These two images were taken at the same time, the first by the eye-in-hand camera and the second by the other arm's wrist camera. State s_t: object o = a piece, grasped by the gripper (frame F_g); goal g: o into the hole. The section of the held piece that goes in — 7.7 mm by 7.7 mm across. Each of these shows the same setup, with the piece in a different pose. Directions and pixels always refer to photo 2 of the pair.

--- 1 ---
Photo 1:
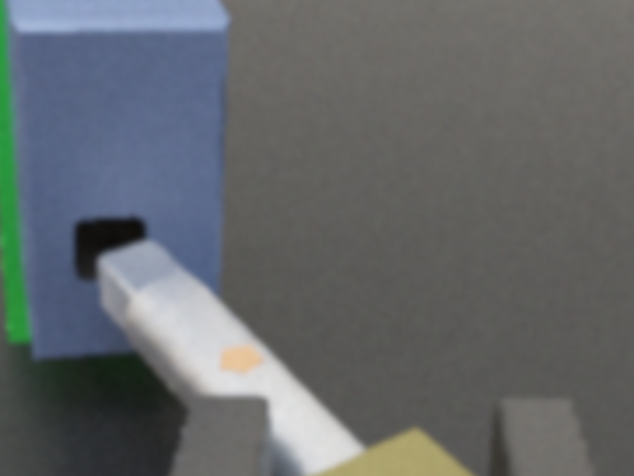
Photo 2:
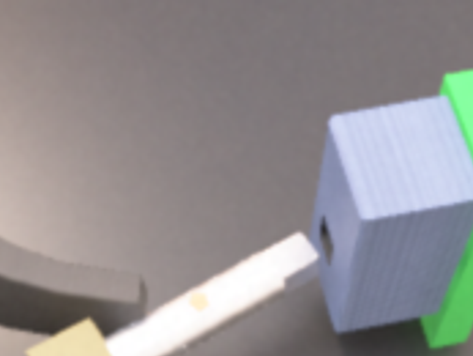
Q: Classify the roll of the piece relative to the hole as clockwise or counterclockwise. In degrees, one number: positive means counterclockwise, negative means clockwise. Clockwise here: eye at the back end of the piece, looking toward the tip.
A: 5

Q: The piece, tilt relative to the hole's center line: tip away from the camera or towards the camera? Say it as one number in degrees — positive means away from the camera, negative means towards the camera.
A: 9

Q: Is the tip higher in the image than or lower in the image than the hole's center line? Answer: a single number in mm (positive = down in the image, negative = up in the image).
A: 2.0

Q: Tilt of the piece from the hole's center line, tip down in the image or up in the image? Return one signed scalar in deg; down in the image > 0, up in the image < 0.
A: -17

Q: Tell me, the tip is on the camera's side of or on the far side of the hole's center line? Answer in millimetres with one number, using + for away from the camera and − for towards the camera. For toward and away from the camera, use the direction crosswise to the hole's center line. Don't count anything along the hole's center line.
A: 0.2

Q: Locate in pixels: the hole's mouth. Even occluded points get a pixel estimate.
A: [326, 240]

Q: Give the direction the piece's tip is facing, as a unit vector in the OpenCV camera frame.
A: [0.85, -0.49, 0.19]

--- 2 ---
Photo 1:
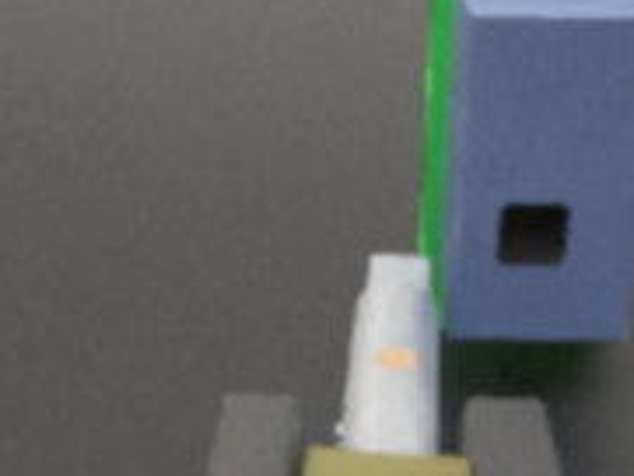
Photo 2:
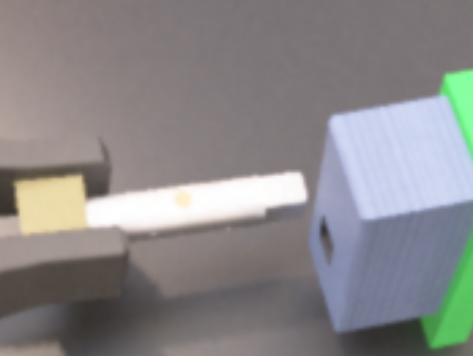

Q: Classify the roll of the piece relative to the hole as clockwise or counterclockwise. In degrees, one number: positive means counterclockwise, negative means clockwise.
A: -2

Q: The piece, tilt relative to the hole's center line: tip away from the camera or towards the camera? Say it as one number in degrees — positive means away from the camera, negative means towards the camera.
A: 0

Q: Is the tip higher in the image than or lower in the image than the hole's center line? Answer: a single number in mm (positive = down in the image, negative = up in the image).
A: -10.4

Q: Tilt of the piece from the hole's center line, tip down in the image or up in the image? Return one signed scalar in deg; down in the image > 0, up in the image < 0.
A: 3

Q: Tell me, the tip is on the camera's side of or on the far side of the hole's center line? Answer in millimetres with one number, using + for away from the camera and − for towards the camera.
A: 14.4

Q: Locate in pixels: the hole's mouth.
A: [326, 240]

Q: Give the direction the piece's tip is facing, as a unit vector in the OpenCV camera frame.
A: [0.99, -0.14, 0.08]

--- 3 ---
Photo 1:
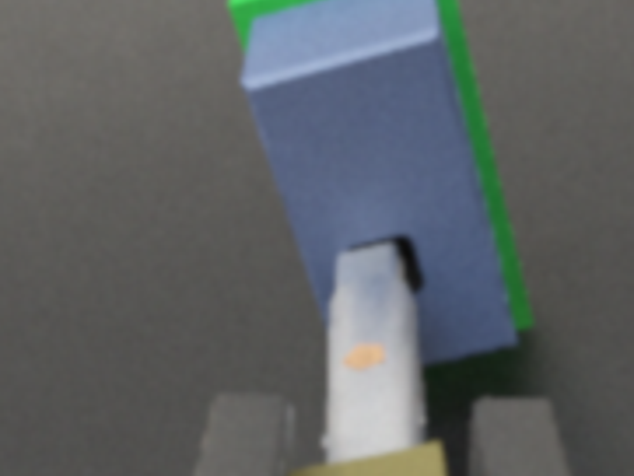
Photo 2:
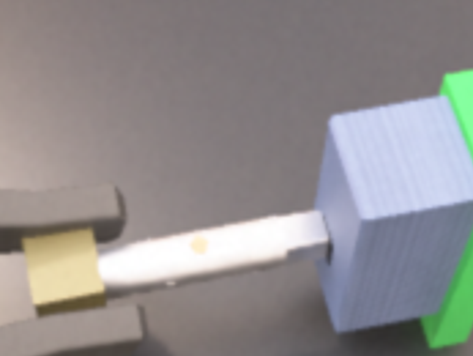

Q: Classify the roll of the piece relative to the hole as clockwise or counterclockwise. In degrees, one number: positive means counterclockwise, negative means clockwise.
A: -2

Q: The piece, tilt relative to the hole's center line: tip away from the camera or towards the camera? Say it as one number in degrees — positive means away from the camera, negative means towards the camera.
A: 0

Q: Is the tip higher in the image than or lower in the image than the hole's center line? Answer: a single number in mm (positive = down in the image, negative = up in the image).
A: -1.6

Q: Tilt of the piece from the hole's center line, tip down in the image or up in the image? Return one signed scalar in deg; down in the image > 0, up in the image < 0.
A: 0

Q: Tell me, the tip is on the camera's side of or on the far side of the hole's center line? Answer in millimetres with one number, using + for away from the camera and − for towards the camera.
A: 0.8

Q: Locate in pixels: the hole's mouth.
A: [326, 240]

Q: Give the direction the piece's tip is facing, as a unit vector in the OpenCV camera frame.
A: [0.98, -0.19, 0.08]

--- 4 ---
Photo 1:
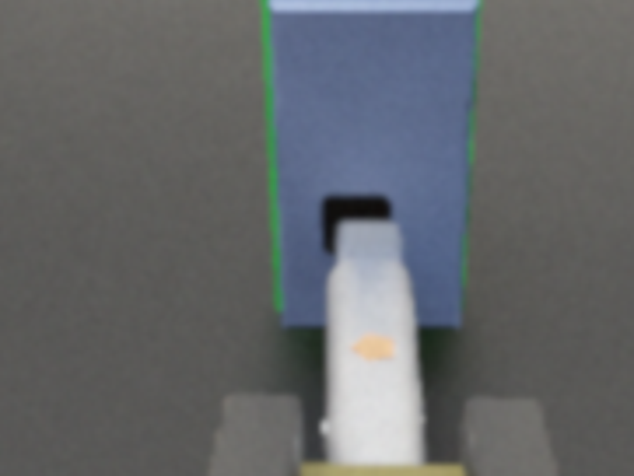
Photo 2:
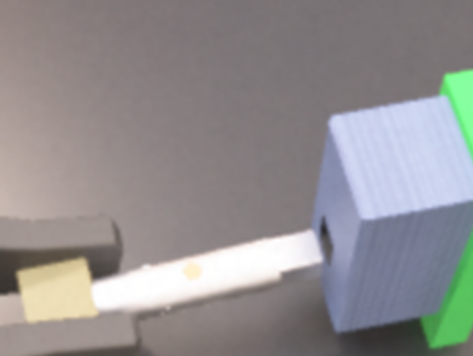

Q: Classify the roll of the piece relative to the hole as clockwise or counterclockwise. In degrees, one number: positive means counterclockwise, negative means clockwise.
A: -2

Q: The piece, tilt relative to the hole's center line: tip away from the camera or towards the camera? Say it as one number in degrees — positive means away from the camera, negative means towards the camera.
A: -2

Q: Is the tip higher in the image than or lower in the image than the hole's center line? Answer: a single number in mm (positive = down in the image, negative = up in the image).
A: 2.2

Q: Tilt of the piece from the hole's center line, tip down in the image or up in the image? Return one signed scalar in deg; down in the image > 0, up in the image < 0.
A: -2

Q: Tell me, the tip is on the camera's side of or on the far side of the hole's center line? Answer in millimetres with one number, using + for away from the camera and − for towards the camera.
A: 1.0

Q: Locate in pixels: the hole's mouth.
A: [326, 240]

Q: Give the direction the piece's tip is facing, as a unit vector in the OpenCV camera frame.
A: [0.97, -0.23, 0.03]
